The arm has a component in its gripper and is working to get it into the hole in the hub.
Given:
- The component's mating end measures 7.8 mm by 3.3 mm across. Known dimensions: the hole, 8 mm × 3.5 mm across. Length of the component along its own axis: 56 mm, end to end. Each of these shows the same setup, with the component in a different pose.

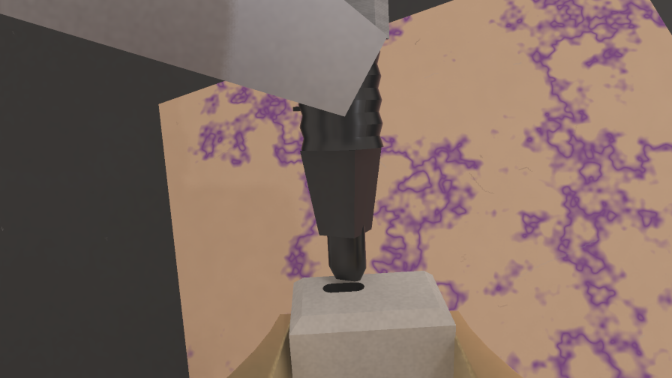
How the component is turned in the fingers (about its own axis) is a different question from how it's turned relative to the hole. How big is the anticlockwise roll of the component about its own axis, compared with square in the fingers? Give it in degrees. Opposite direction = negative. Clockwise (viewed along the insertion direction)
-31
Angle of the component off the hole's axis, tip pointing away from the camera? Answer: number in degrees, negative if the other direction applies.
-10
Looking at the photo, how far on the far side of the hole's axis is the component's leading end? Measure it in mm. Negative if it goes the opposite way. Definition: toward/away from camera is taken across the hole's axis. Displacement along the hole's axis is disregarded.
1
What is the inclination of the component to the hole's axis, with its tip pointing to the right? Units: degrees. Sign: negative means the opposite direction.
0
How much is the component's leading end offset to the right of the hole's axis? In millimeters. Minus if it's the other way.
1

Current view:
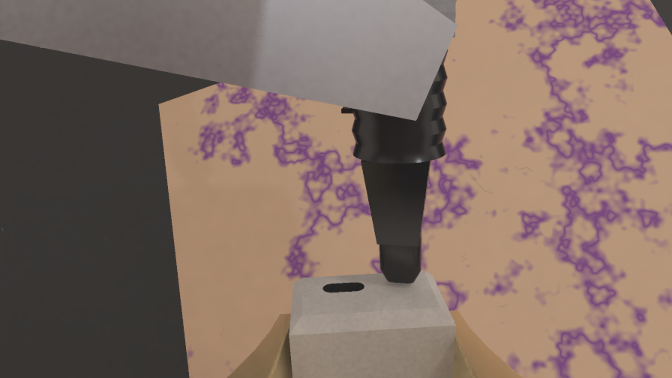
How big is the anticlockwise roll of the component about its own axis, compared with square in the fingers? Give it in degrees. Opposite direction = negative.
-16
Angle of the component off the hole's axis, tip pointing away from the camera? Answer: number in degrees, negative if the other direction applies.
2
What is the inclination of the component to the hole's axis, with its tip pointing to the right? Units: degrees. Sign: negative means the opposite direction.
1
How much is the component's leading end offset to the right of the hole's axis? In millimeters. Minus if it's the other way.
11

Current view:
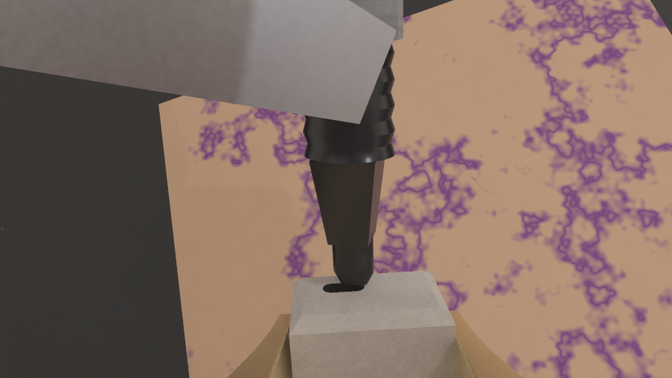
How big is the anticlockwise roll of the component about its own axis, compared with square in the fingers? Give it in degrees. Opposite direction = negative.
-17
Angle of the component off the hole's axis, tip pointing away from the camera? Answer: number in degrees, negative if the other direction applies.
0
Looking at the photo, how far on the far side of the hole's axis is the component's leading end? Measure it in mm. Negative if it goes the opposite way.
0
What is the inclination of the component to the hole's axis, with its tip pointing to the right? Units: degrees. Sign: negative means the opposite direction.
0
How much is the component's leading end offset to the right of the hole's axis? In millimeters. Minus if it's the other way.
2

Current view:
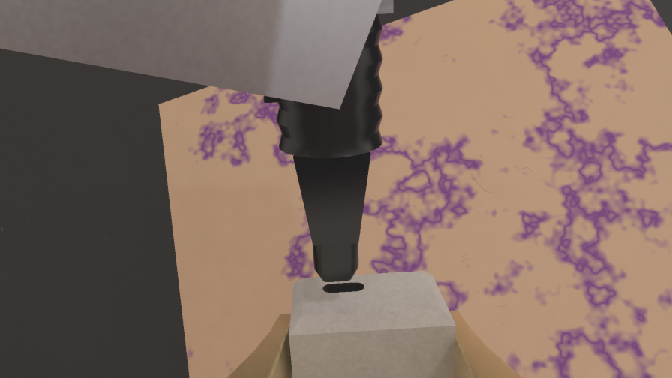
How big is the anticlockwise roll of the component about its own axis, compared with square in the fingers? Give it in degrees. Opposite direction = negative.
0
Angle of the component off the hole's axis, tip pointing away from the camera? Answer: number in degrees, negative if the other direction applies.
7
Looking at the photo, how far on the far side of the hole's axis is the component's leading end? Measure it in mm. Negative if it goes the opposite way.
-6
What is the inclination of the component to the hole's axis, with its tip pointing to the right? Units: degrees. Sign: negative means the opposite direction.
0
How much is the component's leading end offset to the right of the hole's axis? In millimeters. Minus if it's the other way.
-1

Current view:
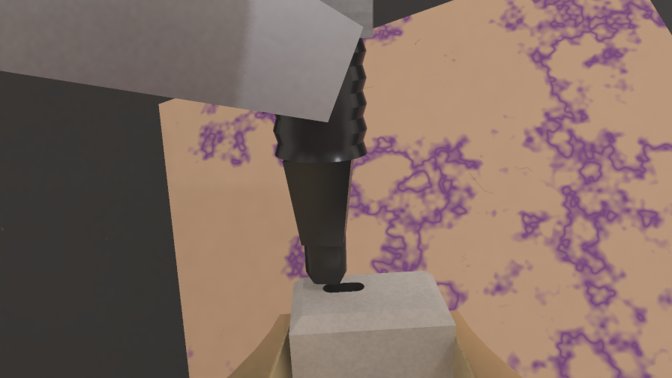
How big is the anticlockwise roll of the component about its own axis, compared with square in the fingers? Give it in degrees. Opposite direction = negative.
-8
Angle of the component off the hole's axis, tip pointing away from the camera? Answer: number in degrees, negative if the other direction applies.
1
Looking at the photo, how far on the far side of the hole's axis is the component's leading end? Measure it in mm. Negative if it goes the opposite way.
0
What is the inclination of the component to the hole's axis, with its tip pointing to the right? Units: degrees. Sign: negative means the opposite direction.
-1
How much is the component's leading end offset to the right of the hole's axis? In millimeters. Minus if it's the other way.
-3

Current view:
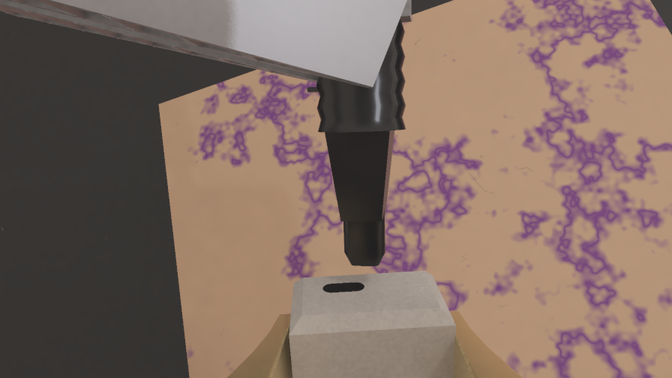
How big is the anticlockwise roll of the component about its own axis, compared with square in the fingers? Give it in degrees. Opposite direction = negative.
-13
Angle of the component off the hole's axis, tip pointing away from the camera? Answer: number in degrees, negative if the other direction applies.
-9
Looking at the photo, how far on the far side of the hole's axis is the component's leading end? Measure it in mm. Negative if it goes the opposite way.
0
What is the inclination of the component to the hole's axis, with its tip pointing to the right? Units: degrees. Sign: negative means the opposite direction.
0
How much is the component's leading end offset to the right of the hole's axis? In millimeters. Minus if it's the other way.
4

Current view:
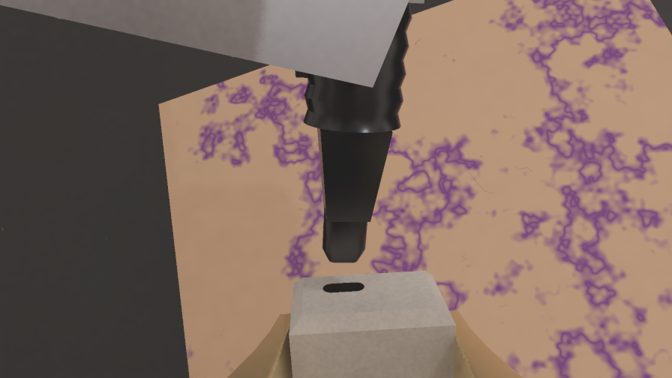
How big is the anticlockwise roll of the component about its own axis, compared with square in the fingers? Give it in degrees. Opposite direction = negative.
4
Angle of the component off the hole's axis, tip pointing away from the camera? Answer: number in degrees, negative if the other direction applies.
2
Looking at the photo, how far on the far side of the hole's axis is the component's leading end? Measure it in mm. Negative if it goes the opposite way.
-3
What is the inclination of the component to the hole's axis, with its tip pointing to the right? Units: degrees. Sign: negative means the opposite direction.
-6
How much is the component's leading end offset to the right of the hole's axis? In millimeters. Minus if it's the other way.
0

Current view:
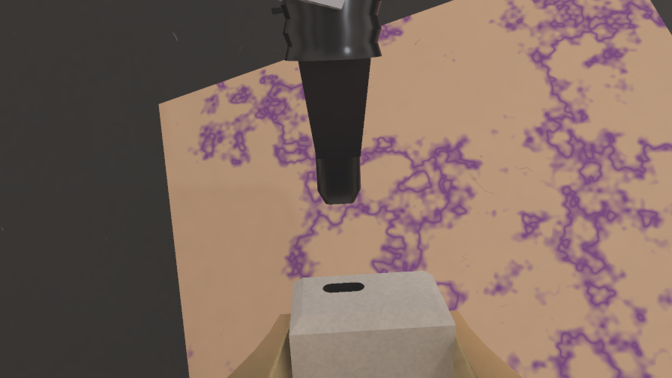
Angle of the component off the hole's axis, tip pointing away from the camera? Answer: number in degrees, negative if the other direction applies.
0
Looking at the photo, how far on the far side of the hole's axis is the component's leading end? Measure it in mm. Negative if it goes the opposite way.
0
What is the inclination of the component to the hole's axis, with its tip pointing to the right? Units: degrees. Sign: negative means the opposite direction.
0
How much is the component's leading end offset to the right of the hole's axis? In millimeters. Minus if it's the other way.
0
